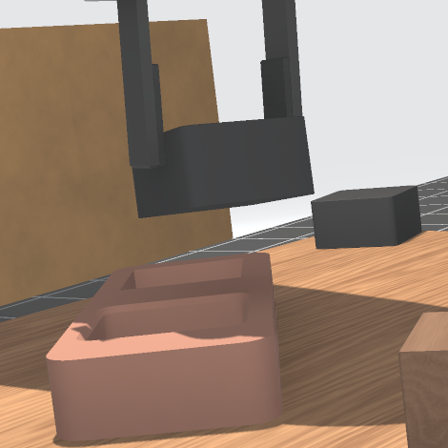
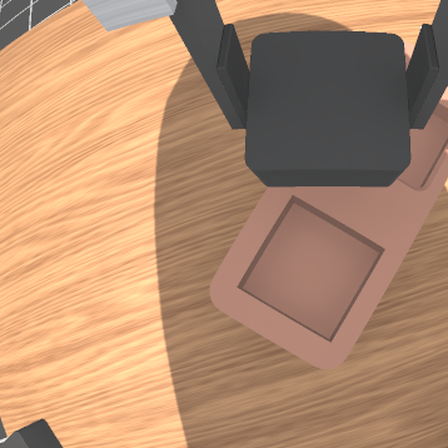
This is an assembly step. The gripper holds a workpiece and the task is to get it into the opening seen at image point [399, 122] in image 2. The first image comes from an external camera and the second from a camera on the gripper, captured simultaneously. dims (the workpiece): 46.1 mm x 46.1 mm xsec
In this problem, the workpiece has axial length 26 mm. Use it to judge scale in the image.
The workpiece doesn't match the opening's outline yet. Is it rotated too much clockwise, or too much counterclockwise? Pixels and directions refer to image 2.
It's rotated too much counterclockwise.

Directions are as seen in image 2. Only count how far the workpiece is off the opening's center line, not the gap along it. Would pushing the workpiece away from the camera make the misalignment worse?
No

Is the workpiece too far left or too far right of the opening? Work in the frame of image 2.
left

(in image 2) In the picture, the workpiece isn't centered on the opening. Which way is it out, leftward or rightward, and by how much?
Leftward, 26.6 mm

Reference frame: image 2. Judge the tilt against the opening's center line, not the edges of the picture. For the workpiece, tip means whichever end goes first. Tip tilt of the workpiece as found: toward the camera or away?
As found, the tip is tilted 7.5° away from the camera.
